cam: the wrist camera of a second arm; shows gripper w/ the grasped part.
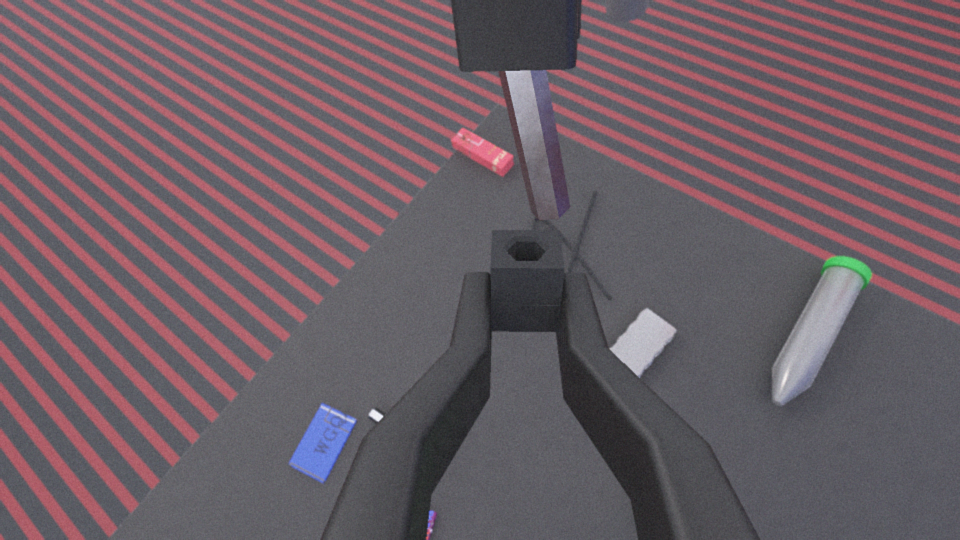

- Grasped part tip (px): (551, 211)
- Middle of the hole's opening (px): (526, 248)
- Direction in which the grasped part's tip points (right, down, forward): [0.25, 0.75, 0.61]
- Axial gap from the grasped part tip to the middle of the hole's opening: 14.1 mm
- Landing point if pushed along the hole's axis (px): (547, 256)
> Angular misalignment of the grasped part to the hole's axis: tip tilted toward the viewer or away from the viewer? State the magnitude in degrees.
Away, 2.1°
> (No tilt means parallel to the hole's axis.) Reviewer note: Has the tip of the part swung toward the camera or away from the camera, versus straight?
The tip has swung 2.1° away from the camera.
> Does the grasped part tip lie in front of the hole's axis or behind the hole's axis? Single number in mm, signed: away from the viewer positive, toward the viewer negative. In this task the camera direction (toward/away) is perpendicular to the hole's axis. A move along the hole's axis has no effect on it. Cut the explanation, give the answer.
-3.1
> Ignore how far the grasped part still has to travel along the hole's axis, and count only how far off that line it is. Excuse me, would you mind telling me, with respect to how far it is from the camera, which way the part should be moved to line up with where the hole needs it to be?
Farther from the camera
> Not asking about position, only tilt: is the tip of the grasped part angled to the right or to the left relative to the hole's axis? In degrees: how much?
Right, 13.1°
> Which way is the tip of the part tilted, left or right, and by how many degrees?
Right, 13.1 degrees
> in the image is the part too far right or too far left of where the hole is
too far right
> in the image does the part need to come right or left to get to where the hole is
left
